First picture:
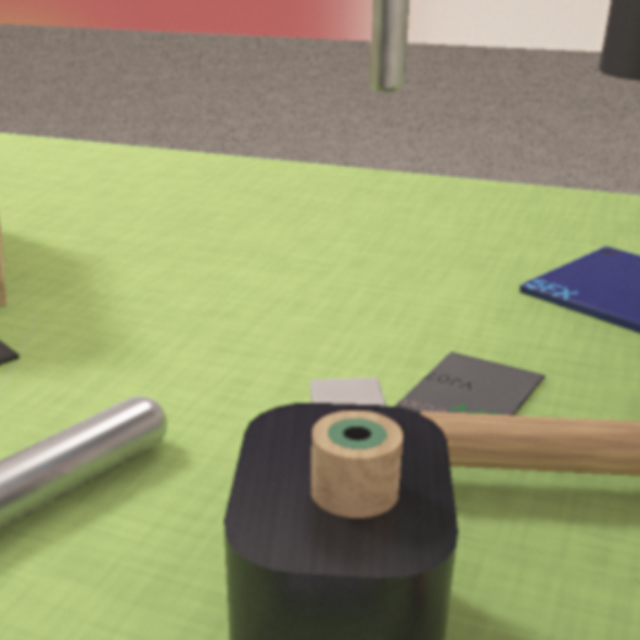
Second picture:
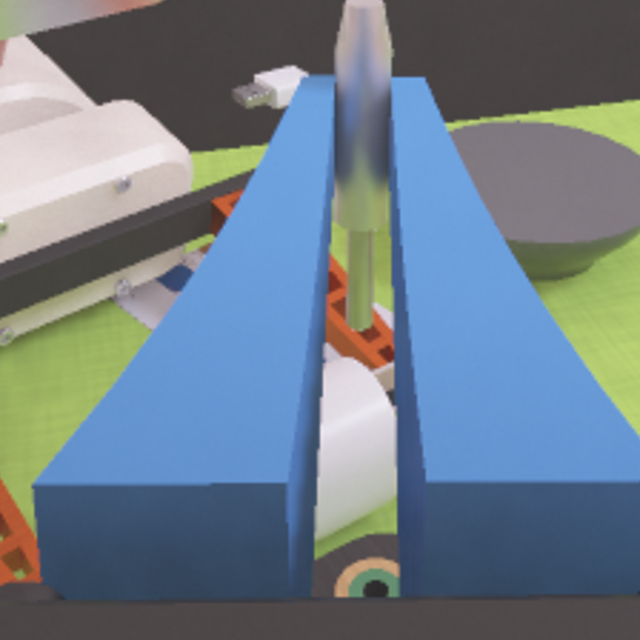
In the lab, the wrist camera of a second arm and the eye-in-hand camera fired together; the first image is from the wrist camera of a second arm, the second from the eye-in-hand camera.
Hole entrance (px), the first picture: (357, 433)
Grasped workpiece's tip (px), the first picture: (386, 89)
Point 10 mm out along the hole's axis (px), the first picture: (360, 372)
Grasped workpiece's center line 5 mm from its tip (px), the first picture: (389, 41)
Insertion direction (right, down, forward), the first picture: [0.02, 0.85, 0.53]
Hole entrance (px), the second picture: (375, 591)
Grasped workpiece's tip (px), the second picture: (359, 325)
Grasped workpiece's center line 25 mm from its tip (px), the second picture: (361, 173)
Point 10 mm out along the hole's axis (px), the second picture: (376, 541)
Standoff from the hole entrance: 48 mm
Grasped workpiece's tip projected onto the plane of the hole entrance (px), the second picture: (355, 579)
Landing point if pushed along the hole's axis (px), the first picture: (367, 447)
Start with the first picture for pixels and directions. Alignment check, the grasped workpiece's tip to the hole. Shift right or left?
Left
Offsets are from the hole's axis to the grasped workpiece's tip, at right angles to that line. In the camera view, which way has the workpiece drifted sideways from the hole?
To the right
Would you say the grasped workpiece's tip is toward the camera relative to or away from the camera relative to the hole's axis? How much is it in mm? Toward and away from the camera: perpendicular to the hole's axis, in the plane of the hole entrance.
4 mm toward
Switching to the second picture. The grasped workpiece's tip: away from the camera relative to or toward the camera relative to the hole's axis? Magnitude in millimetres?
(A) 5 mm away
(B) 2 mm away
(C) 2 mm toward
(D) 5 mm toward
B
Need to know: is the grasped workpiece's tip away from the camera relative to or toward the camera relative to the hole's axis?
Away
